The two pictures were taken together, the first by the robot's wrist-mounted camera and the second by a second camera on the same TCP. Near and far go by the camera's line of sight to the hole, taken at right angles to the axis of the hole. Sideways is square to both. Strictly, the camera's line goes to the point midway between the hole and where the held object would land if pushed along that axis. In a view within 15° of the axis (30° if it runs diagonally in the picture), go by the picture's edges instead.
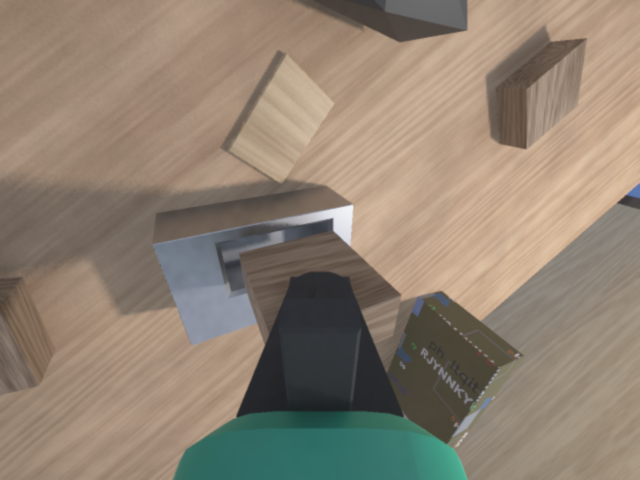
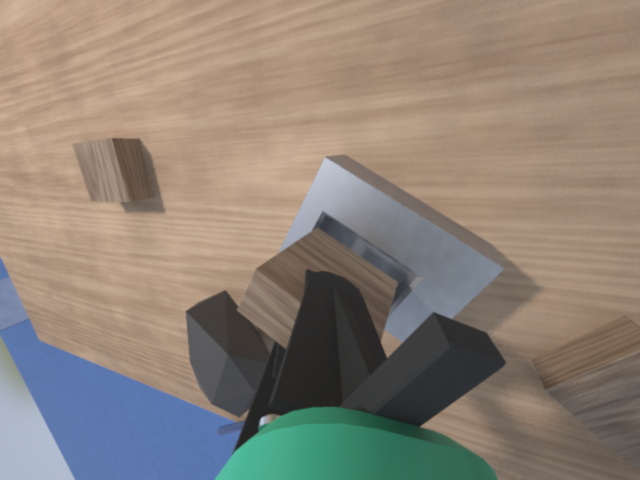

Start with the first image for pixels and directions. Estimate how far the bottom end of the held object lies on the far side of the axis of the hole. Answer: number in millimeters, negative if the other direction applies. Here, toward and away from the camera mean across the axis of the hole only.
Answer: 0
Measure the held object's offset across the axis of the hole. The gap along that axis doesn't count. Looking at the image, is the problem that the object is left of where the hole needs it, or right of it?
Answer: It's right of it.
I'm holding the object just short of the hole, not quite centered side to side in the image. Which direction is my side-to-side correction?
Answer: Leftward.
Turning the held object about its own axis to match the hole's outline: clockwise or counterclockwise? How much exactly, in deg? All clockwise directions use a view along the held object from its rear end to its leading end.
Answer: 0°
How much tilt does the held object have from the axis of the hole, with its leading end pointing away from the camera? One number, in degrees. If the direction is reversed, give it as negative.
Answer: 0
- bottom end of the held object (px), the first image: [290, 258]
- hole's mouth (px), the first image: [281, 257]
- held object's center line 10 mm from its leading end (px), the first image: [297, 270]
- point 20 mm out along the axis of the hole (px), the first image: [296, 281]
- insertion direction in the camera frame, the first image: [-0.43, -0.47, 0.77]
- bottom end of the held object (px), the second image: [346, 269]
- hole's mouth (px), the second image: [354, 267]
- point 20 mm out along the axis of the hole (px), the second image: [342, 285]
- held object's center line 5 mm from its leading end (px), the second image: [342, 273]
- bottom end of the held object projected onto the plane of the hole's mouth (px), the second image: [348, 265]
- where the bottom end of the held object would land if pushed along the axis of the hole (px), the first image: [287, 254]
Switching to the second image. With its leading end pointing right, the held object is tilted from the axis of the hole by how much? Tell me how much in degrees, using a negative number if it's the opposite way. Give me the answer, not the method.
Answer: 0
